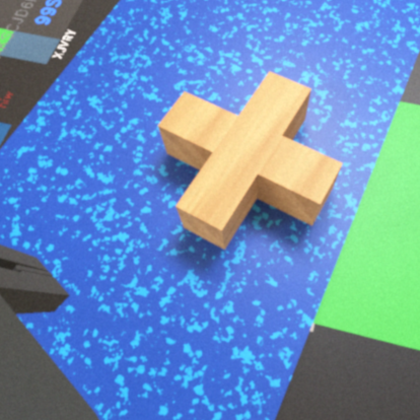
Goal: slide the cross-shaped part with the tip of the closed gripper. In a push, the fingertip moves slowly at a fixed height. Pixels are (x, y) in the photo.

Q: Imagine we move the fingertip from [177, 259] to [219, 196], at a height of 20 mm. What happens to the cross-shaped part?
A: It slides along with almost no turn.
